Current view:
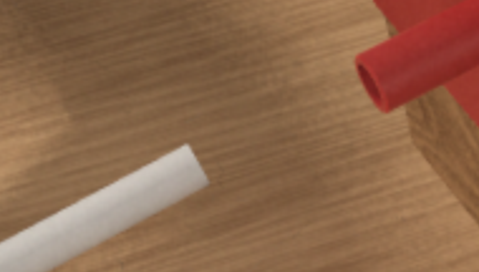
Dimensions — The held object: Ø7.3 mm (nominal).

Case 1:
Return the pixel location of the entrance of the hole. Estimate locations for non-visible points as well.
(370, 85)

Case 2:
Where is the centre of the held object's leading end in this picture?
(198, 164)

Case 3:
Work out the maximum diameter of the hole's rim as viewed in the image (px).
48 px

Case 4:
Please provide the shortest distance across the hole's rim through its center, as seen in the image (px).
11 px

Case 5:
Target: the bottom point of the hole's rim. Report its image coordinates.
(381, 106)

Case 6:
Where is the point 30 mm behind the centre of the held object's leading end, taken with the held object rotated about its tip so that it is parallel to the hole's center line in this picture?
(15, 256)

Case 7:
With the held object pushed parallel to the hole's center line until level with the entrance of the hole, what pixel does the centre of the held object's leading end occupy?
(352, 86)

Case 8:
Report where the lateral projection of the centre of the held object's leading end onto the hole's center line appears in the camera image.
(210, 166)

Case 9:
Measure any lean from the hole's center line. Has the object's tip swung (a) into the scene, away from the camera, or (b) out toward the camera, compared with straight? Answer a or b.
b

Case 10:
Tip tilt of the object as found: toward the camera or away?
As found, the tip is tilted 6° toward the camera.

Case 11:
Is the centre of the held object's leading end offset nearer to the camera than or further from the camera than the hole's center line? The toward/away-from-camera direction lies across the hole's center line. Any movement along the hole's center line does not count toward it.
Further

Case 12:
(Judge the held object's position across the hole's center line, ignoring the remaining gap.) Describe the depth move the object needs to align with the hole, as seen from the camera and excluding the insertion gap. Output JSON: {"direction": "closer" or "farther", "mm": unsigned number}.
{"direction": "closer", "mm": 12}
